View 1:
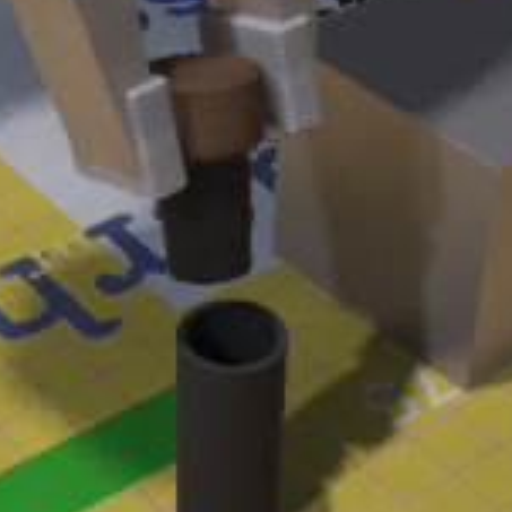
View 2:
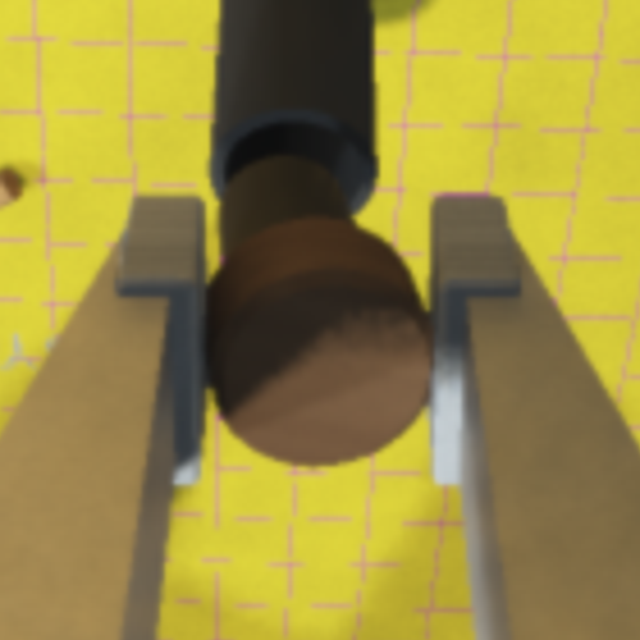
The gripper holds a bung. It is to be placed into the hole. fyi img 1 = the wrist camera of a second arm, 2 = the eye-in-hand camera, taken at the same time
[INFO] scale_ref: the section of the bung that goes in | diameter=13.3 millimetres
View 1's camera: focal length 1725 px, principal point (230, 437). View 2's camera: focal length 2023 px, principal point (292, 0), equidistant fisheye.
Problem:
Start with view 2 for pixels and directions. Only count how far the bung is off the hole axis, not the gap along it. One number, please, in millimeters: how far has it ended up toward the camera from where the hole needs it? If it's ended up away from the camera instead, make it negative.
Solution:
+4 mm
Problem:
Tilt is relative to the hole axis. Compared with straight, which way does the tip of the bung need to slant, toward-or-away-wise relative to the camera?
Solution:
Toward the camera
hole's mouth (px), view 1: (232, 335)
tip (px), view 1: (210, 269)
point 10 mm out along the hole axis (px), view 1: (233, 282)
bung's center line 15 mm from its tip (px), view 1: (202, 169)
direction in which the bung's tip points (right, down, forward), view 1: [0.06, 0.89, 0.44]
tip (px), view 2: (281, 215)
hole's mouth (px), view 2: (293, 174)
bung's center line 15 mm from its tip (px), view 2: (303, 291)
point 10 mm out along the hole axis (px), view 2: (292, 245)
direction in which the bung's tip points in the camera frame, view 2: [-0.13, -0.34, 0.93]
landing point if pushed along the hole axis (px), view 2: (283, 141)
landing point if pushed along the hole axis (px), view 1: (209, 323)
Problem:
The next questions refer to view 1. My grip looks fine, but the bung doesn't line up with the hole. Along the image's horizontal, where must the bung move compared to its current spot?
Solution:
To the right of it.
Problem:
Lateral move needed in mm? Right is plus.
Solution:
3 mm
